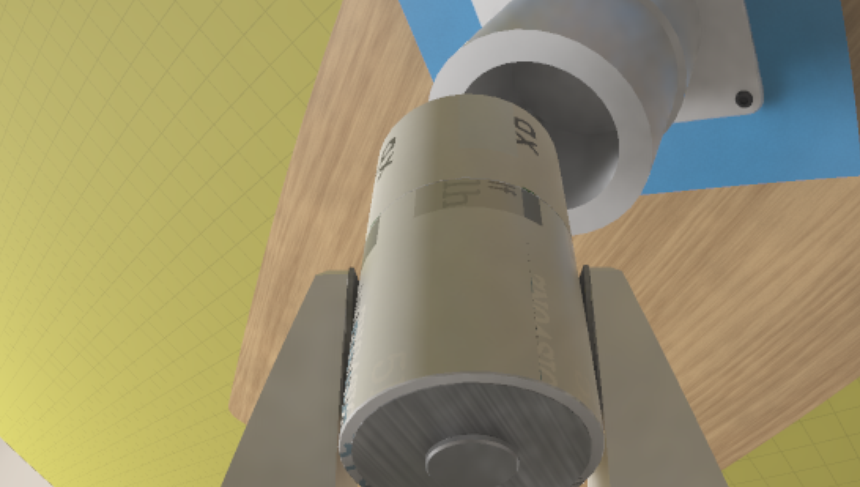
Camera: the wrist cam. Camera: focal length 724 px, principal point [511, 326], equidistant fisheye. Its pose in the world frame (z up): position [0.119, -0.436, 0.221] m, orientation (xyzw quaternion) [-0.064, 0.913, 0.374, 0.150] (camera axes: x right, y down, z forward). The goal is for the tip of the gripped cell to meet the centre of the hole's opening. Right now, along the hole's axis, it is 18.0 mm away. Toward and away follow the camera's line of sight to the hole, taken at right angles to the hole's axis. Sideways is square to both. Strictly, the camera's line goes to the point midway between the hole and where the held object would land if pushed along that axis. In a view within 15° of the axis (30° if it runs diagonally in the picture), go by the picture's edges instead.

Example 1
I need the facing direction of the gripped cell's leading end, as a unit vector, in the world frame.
[0.37, -0.04, -0.93]
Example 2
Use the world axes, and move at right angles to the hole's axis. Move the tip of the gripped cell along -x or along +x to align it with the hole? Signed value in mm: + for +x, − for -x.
-7
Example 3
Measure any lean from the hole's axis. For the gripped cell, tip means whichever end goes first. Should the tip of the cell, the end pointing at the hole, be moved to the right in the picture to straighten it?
Yes
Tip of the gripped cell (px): [468, 172]
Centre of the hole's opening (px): [535, 140]
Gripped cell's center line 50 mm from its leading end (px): [470, 389]
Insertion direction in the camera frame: [0.32, -0.66, 0.68]
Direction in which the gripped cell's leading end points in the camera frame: [-0.05, -0.73, 0.68]
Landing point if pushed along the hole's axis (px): [501, 127]
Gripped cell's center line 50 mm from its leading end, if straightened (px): [334, 363]
